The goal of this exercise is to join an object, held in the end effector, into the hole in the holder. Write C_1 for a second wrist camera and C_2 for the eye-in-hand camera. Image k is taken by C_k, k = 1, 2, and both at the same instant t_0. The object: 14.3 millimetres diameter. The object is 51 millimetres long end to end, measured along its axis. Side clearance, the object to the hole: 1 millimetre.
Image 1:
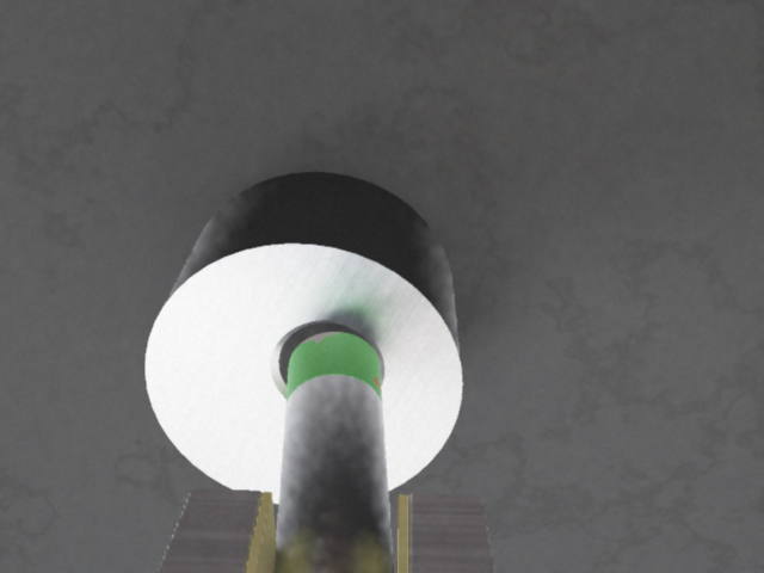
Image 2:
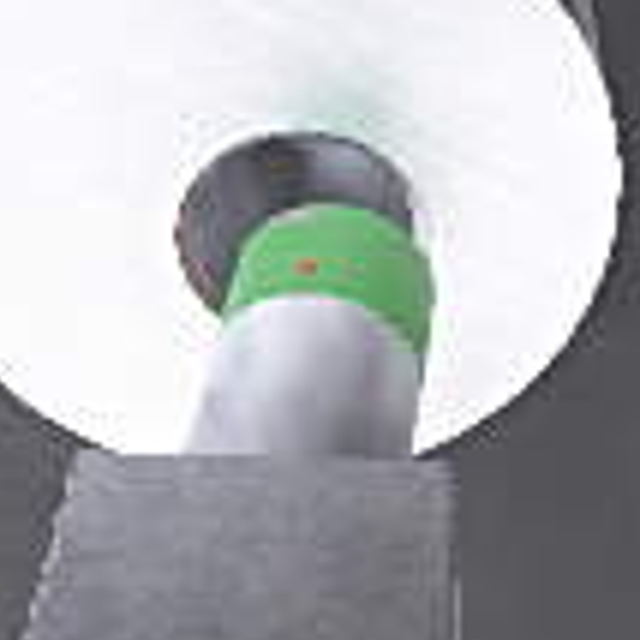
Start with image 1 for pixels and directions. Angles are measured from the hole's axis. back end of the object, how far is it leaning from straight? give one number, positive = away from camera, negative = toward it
+5°
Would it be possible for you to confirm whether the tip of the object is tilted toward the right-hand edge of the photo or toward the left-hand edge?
It is tilted toward the left-hand edge.
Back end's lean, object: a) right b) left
a
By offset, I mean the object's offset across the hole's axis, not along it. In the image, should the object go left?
Yes
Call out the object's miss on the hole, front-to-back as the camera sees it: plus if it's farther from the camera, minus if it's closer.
-2.8 mm
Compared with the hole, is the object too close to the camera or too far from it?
Too close
